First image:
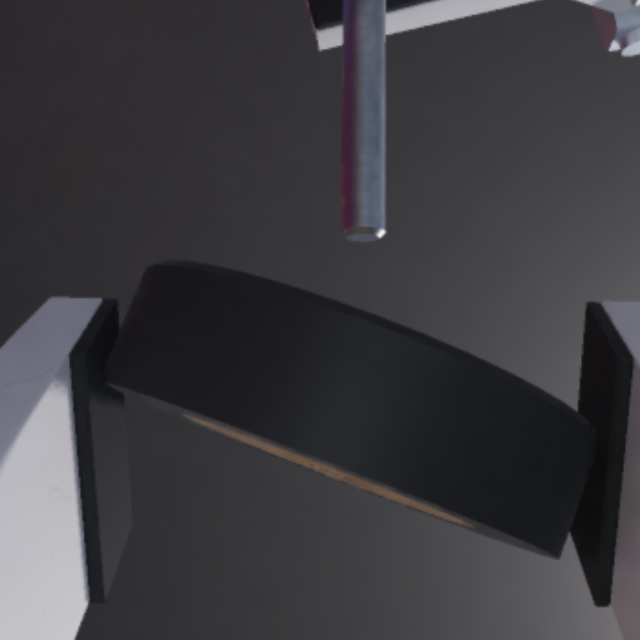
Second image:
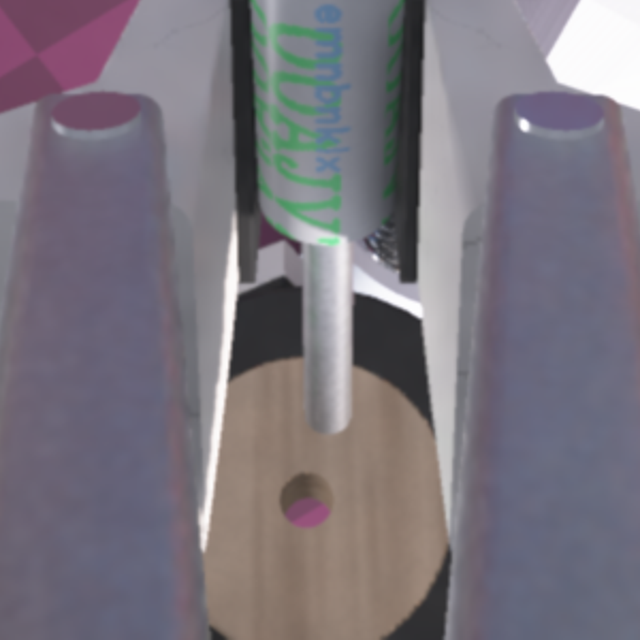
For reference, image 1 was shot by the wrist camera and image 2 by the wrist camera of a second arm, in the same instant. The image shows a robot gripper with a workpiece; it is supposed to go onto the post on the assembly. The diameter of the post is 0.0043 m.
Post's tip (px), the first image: [362, 237]
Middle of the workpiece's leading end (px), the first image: [371, 354]
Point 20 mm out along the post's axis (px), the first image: [361, 446]
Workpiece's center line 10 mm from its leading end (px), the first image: [333, 455]
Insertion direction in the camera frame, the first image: [0.01, -0.98, 0.17]
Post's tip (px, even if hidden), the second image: [327, 418]
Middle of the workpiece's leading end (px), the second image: [306, 499]
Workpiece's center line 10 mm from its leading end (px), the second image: [308, 521]
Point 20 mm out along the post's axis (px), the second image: [327, 539]
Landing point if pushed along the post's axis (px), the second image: [305, 426]
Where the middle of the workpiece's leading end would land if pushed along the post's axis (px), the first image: [372, 232]

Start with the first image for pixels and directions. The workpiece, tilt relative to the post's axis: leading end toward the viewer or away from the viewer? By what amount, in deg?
Toward, 1°

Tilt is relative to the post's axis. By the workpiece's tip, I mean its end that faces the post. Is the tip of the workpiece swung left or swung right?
It's swung right.

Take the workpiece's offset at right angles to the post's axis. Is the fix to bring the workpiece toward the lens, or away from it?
Away from the lens, 2 mm.

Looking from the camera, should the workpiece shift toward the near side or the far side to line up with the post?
Far side
